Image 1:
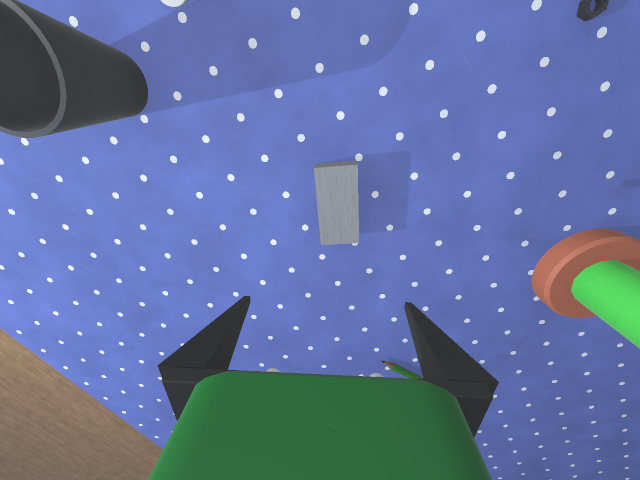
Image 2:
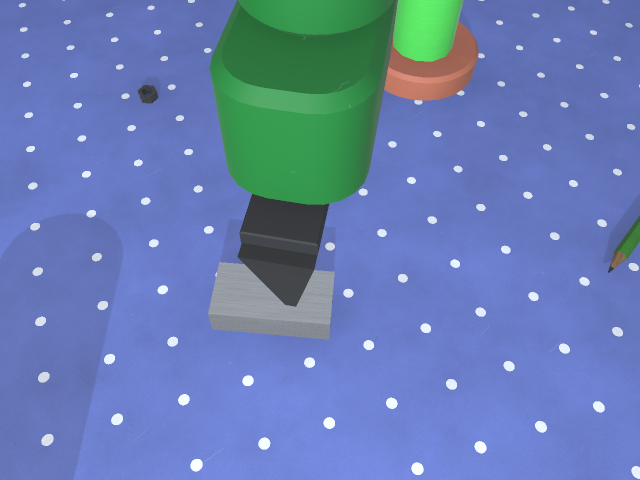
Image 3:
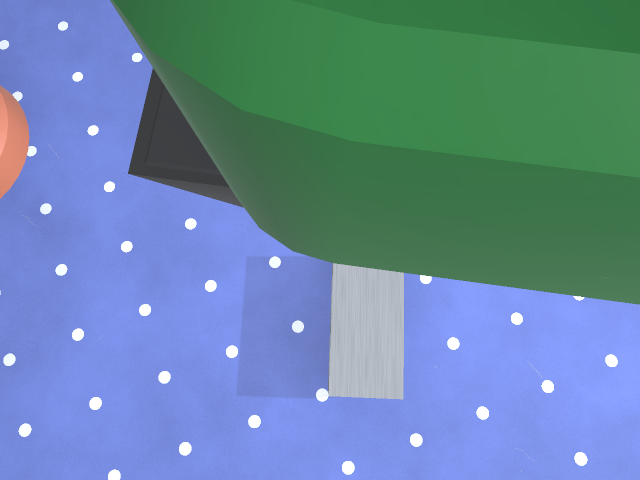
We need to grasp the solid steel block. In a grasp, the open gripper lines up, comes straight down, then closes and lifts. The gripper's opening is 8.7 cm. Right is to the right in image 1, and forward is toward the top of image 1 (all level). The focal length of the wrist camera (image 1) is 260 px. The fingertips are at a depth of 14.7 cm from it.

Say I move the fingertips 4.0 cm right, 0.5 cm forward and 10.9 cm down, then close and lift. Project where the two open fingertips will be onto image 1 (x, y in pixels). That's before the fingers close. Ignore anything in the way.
[325, 220] and [419, 223]

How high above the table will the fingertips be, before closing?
0.2 cm

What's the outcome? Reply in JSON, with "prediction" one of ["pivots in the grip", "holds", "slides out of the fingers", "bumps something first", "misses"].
{"prediction": "bumps something first"}

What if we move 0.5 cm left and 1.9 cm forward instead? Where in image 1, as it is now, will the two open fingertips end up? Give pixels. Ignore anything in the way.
[237, 270] and [400, 276]

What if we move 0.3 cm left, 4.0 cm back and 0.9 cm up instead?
[248, 361] and [393, 368]

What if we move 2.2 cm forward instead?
[245, 266] and [410, 271]

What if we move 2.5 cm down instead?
[261, 274] and [395, 279]

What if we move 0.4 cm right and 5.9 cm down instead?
[277, 250] and [390, 253]

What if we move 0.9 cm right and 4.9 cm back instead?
[272, 359] and [407, 366]

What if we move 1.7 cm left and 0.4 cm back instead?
[222, 303] and [374, 309]

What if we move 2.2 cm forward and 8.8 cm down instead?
[277, 210] and [381, 213]
